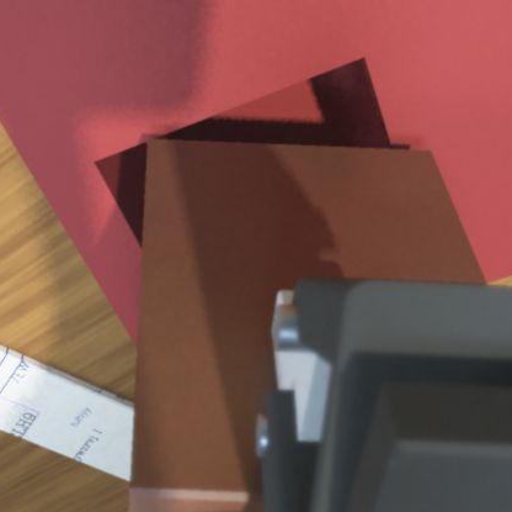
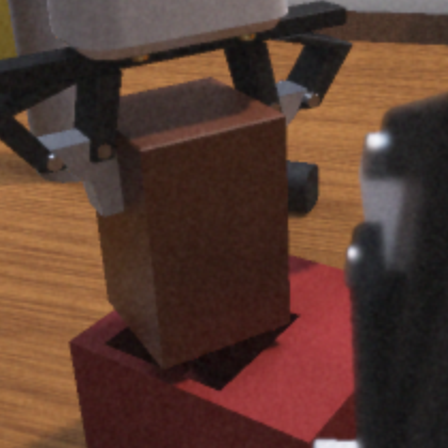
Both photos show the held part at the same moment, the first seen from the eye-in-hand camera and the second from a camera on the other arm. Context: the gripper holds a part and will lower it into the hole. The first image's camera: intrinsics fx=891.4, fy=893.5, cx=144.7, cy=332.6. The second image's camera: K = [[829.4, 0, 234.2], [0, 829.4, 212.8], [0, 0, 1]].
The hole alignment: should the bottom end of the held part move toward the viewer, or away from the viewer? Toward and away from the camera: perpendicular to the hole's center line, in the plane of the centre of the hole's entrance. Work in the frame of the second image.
Away
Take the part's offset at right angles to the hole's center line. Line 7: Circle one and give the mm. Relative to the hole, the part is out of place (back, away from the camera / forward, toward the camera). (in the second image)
Forward, toward the camera, 1 mm
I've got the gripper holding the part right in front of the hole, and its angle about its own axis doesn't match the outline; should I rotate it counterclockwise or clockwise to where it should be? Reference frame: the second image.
Rotate it 26° counterclockwise.
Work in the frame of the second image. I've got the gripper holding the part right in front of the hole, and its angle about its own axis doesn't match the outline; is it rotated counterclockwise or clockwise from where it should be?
It's rotated 26° clockwise from where it should be.
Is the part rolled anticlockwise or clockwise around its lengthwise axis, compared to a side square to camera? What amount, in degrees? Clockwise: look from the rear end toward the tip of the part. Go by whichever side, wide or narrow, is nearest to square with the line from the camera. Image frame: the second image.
24° anticlockwise
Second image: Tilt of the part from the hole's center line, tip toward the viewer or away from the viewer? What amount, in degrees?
0°
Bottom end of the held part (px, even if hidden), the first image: (271, 257)
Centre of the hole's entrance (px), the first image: (270, 222)
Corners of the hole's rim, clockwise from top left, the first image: (93, 161), (364, 56), (431, 278), (197, 350)
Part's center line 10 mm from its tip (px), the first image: (275, 290)
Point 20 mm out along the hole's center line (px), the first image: (278, 287)
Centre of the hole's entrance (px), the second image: (204, 329)
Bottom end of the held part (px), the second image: (196, 312)
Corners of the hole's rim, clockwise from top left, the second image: (103, 343), (191, 279), (301, 315), (220, 391)
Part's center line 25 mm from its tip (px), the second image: (191, 251)
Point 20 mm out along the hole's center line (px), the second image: (200, 281)
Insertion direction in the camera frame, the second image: [0.05, 0.89, 0.45]
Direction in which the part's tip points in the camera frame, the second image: [0.05, 0.89, 0.45]
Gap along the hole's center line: 8 mm
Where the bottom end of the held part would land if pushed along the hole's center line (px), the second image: (198, 331)
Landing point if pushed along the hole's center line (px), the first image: (268, 232)
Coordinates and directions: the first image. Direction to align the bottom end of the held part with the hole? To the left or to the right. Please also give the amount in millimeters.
1 mm right
